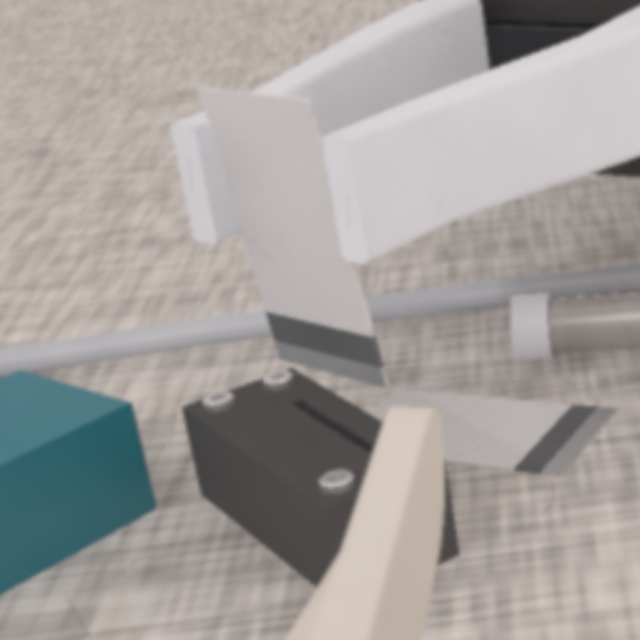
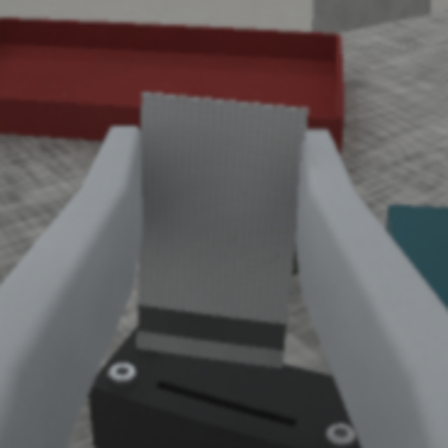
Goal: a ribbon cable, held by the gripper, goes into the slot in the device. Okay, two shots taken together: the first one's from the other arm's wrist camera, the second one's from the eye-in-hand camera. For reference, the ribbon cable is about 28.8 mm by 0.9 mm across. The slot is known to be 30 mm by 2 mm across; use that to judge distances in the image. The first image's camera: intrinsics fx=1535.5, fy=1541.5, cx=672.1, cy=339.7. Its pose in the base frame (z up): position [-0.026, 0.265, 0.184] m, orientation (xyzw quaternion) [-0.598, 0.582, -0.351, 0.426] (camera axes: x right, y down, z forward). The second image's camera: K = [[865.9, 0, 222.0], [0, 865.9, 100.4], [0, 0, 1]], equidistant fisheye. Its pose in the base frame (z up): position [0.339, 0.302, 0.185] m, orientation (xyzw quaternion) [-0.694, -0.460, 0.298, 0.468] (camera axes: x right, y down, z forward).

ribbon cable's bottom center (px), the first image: (333, 372)
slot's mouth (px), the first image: (333, 423)
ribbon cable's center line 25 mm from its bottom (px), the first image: (296, 245)
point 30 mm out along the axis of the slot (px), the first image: (305, 270)
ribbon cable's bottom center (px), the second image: (209, 357)
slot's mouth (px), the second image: (225, 403)
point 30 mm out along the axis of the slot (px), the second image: (228, 282)
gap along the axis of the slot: 11.3 mm
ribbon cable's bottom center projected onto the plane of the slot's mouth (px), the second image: (208, 399)
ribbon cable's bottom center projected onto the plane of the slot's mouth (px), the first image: (343, 429)
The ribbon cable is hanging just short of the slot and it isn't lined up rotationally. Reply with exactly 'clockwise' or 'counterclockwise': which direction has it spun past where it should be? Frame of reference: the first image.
counterclockwise
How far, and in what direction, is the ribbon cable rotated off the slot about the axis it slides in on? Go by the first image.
13 degrees counterclockwise
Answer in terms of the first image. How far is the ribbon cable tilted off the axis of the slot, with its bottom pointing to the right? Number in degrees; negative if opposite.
5
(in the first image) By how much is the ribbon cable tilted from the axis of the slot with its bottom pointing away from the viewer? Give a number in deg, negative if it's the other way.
3
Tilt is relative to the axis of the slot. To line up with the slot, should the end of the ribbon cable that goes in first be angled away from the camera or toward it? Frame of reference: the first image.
toward
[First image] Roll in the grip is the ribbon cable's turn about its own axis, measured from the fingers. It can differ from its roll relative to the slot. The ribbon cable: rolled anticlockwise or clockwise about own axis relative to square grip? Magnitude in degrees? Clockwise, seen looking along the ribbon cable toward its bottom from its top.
clockwise, 9°
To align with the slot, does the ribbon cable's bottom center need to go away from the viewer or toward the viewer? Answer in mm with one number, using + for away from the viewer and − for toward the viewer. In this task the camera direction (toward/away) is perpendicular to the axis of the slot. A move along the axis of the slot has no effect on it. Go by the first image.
3.1
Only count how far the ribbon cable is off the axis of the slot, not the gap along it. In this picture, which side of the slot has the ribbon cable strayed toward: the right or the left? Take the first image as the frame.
It has strayed toward the right.
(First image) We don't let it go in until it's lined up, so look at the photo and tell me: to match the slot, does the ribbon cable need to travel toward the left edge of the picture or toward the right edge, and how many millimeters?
Toward the left edge, 1.7 mm
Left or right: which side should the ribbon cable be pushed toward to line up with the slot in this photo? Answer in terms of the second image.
right
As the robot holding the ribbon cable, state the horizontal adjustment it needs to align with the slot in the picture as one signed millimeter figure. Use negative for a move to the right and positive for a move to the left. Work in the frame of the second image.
-3.4 mm
